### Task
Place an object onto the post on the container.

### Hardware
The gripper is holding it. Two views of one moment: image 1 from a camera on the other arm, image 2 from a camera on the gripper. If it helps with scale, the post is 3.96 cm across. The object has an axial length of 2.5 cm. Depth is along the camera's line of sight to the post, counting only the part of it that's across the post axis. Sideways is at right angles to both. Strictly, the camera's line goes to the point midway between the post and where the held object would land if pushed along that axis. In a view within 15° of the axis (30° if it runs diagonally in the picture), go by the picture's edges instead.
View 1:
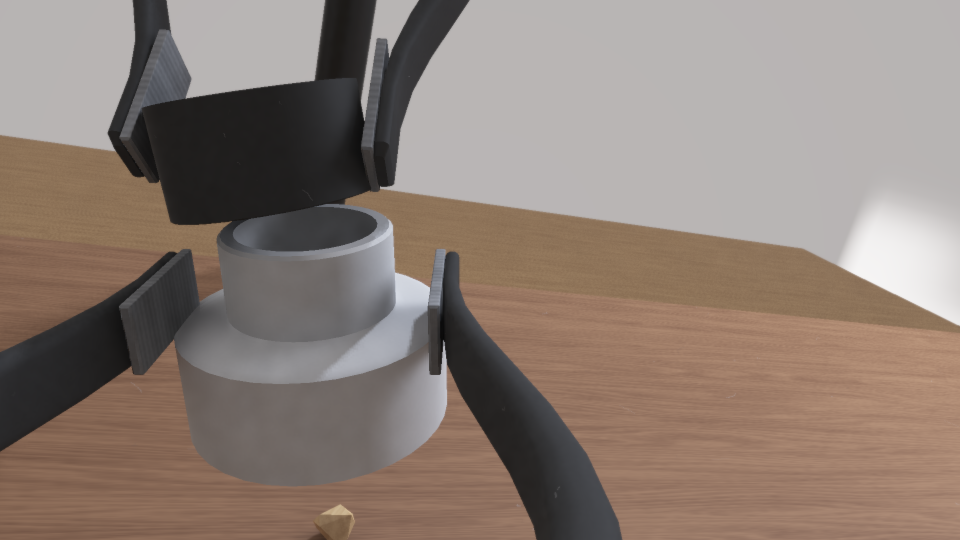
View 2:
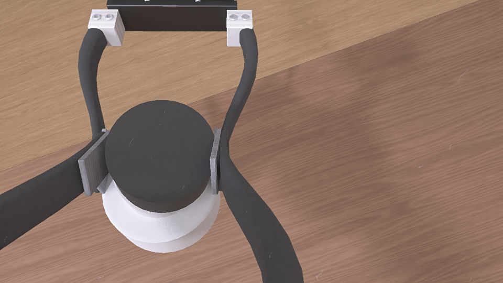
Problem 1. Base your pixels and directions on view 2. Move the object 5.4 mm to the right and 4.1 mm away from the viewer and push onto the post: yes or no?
No. That move goes the wrong way. Swing the object's rear end 4° to the left and 11° away from the viewer, pivoting on its leading end. Move the object 5.4 mm to the left and 4.1 mm away from the viewer. Then push it straight on.
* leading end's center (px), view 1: (276, 202)
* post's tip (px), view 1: (306, 227)
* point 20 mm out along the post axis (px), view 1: (298, 141)
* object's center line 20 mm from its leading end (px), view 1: (257, 114)
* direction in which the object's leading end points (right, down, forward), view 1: [0.15, 0.96, 0.23]
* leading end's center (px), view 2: (164, 165)
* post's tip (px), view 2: (153, 167)
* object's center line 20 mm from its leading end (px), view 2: (162, 152)
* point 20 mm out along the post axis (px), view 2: (144, 149)
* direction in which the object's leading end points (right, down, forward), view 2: [-0.18, 0.36, 0.92]
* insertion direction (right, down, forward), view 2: [-0.03, 0.48, 0.88]
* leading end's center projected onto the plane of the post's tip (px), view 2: (166, 169)
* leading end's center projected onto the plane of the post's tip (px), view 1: (279, 225)
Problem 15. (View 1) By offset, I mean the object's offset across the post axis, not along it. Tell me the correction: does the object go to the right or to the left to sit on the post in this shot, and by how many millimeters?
To the right, 6.1 millimeters
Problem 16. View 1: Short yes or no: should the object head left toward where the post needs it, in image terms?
No
